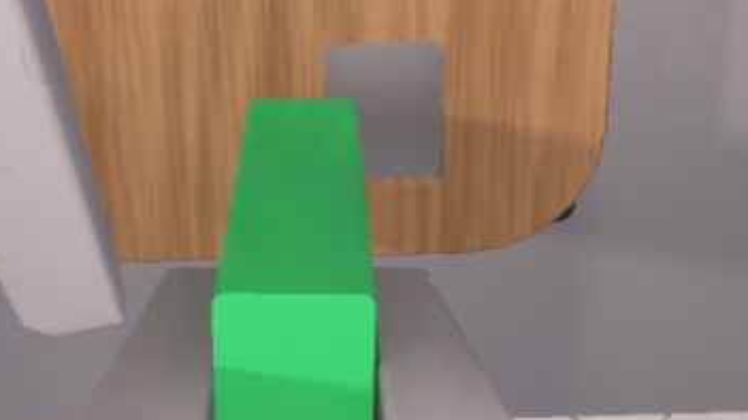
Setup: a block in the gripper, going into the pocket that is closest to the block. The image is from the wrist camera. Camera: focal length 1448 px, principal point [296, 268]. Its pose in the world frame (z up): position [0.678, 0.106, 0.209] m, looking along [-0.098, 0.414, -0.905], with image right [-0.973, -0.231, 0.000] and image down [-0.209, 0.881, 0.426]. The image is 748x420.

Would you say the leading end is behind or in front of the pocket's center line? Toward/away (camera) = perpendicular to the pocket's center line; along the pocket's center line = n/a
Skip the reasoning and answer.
behind
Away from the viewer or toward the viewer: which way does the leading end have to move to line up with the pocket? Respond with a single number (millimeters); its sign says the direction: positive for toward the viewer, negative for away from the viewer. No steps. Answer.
+5.1
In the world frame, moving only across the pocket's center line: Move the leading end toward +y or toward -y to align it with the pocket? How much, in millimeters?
8.3 mm -y
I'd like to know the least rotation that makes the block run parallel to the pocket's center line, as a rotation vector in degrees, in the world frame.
[-4, -2, 0]
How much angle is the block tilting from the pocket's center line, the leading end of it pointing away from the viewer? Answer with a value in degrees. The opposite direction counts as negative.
+4
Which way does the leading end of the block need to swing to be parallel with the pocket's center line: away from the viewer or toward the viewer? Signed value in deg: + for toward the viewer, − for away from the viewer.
+4
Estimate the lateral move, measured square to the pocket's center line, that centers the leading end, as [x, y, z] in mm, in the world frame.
[-8.7, -8.3, 0.0]
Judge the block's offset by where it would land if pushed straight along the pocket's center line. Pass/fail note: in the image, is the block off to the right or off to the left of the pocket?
Off to the left
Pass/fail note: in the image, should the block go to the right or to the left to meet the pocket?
To the right
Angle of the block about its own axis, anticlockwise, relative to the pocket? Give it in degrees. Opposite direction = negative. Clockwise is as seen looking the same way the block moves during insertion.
-2
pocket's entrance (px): [384, 116]
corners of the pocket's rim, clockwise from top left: [323, 45], [445, 41], [443, 184], [326, 187]
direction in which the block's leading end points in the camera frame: [0.01, -0.36, 0.93]
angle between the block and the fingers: 4°
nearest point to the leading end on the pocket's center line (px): [385, 121]
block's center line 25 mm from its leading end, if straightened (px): [303, 247]
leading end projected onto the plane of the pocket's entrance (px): [302, 161]
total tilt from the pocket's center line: 4°
